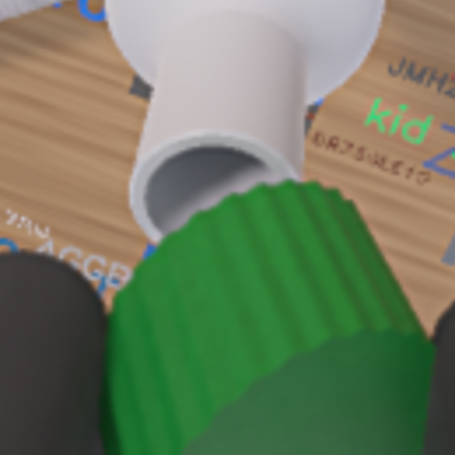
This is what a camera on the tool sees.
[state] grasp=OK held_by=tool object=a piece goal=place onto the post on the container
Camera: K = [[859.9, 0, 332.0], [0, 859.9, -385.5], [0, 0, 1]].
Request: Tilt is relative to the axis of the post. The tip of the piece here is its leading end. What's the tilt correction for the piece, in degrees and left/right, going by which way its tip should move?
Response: 26° right
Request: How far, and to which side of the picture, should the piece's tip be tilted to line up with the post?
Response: 26° to the right
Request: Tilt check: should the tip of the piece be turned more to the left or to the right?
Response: right
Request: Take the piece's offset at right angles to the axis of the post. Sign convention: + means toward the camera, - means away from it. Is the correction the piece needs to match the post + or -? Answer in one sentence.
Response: The correction is -.
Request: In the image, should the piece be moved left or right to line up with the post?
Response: Left
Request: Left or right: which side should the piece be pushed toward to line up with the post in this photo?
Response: left
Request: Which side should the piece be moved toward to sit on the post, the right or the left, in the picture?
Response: left
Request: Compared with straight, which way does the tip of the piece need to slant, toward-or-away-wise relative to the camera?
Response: Toward the camera
